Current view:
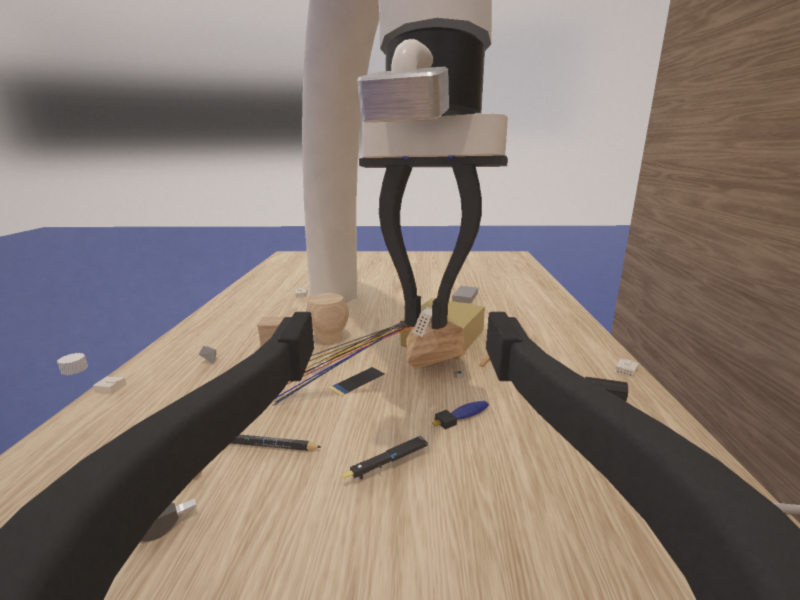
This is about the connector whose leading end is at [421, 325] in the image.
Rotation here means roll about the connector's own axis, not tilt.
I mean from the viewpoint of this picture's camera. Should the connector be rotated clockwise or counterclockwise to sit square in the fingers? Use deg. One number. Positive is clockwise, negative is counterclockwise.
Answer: -20
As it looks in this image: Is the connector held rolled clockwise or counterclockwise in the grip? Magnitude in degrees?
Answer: Clockwise, 20 degrees
